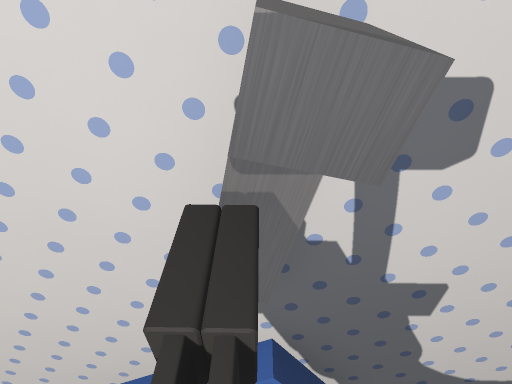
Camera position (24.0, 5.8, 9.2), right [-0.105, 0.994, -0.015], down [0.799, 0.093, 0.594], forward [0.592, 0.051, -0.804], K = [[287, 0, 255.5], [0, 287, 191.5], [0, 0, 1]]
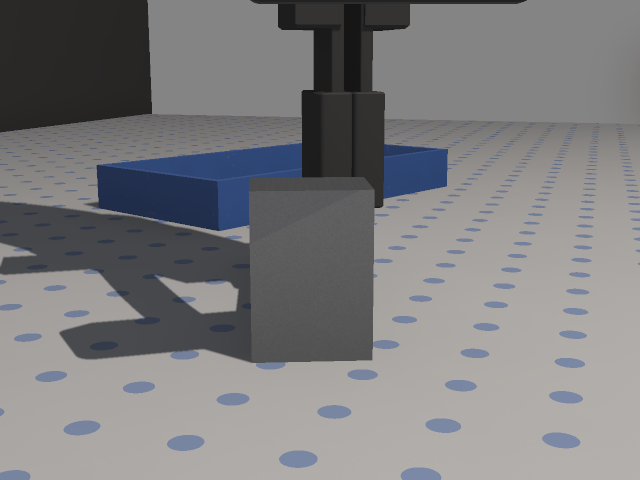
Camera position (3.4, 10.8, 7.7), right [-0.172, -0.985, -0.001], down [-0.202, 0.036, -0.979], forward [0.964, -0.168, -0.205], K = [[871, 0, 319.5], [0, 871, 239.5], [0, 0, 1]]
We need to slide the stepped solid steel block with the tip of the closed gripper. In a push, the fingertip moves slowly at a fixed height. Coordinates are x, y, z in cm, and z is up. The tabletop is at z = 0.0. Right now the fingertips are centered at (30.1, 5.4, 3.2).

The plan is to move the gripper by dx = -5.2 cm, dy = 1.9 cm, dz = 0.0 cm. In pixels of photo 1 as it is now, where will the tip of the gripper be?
(335, 51)

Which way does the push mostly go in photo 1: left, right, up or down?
up

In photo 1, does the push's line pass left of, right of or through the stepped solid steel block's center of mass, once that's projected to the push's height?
Left of it

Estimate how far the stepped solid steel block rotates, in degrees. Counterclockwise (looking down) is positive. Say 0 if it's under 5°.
-6

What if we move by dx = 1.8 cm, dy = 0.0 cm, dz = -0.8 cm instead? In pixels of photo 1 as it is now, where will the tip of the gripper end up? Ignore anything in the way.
(224, 255)

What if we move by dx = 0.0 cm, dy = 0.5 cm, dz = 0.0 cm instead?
(239, 236)

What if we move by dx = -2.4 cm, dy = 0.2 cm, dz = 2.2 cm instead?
(229, 230)
